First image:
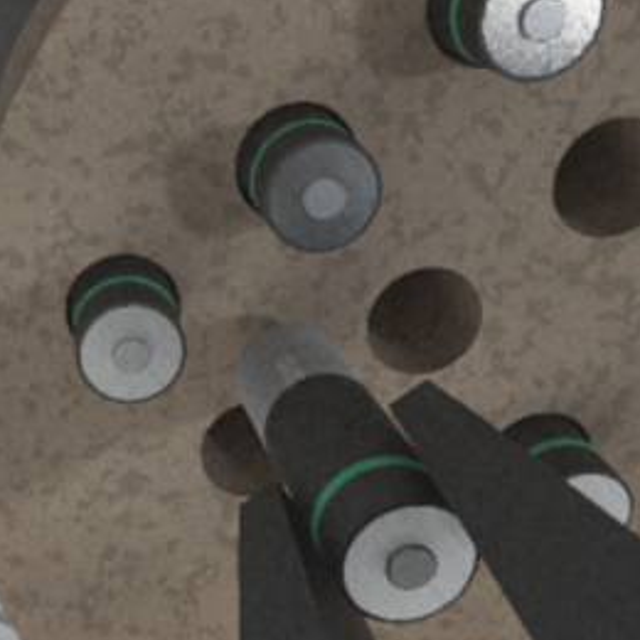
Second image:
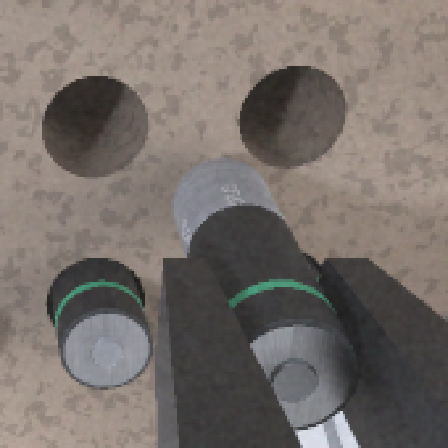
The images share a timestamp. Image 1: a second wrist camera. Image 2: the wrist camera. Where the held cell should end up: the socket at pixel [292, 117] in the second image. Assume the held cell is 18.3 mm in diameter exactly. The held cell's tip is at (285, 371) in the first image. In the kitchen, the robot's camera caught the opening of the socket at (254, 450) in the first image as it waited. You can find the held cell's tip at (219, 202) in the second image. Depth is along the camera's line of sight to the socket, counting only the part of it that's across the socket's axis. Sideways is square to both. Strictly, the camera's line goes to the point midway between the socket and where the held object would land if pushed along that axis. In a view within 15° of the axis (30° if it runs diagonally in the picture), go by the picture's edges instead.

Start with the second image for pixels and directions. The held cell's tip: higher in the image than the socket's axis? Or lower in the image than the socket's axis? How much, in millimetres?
Lower, 14.3 mm
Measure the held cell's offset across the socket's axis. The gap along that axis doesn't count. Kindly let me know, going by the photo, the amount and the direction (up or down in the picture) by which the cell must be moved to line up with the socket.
Up, 14.3 mm
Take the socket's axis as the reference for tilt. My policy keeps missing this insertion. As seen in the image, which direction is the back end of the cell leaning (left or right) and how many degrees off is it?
Left, 3 degrees
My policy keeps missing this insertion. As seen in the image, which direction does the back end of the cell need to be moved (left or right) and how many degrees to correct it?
Right, 3 degrees
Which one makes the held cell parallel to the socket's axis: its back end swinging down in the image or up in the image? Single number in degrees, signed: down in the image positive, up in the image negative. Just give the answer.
0
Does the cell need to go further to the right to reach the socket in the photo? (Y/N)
Y
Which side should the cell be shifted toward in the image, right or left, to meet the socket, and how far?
Right, 14.6 mm
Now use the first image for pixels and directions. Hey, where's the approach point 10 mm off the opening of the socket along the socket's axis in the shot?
(263, 475)
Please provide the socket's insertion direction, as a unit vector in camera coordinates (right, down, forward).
[-0.01, -0.46, 0.89]
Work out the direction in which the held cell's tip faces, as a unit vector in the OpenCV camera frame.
[-0.05, -0.43, 0.90]
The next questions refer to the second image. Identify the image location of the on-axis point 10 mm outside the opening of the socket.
(307, 133)
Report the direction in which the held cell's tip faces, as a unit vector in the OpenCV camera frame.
[0.05, -0.43, 0.90]
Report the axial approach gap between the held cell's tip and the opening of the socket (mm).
8.9 mm
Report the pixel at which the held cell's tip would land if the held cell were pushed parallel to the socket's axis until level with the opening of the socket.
(210, 186)
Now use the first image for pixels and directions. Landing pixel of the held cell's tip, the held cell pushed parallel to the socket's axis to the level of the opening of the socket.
(276, 351)
